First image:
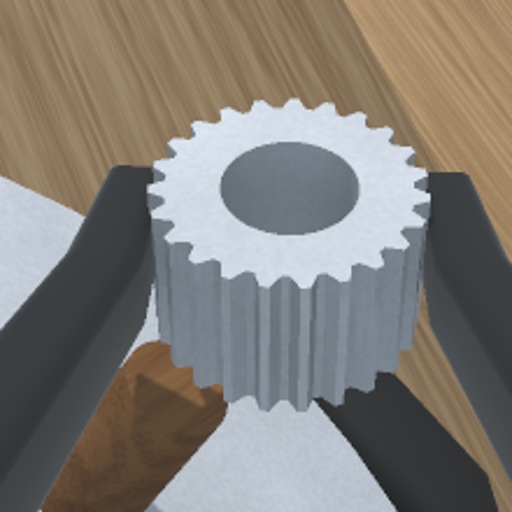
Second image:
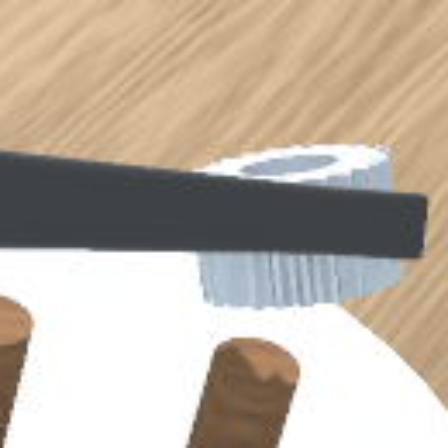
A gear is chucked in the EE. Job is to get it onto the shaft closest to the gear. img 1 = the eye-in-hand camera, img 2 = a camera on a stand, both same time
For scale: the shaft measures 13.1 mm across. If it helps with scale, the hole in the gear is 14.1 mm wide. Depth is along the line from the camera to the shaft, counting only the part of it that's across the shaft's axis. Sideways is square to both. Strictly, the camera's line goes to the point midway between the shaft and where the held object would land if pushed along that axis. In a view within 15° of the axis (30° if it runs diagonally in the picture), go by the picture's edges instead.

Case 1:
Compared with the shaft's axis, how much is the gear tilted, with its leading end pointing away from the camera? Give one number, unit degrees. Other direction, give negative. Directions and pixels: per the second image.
-21
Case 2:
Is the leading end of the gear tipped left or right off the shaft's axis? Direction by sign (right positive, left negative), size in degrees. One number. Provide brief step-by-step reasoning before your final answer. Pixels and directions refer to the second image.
Leading end at (301, 286)
10 mm back along its center line: (294, 219)
If it were straight, that would be at (318, 231)
The difference has a component of 26.0 px left
At about 7.1 px/mm, that's 26.0 / 7.1 = 3.7 mm
Its top leans asin(3.7 / 10) = 22° that way, so its leading end points right
Answer: 22
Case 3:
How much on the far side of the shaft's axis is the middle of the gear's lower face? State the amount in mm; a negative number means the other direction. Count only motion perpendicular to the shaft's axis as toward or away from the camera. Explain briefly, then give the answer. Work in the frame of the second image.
The second image: leading end at (301, 286), shaft at (256, 363)
The first image: leading end at (287, 310), shaft at (177, 386)
Let g be the gap along the axis, d the offset away from the second image's camera, and s the offset to the right in the second image
s ≈ 3.0 mm
In the second image it looks 12.7 mm out along the axis: 0.81 g + 0.58 d = 12.7
In the first image it looks 4.0 mm across the axis (right is positive): -0.93 d + 0.37 s = 4.0
Solving: g = 17.9 mm, d = -3.1 mm
Answer: -3.1
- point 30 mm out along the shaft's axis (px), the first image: (312, 224)
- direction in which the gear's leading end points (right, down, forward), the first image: [-0.06, 0.74, 0.67]
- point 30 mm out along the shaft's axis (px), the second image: (304, 202)
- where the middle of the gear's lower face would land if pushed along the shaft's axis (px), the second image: (273, 380)
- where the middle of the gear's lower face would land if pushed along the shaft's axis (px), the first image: (210, 400)
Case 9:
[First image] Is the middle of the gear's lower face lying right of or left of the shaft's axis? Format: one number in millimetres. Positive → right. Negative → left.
3.9
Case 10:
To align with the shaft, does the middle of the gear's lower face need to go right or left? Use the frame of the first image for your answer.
left
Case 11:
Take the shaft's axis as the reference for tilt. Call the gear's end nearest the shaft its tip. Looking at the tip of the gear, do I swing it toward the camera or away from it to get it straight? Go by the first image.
Toward
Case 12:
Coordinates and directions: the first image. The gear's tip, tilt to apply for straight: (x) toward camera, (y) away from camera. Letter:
x
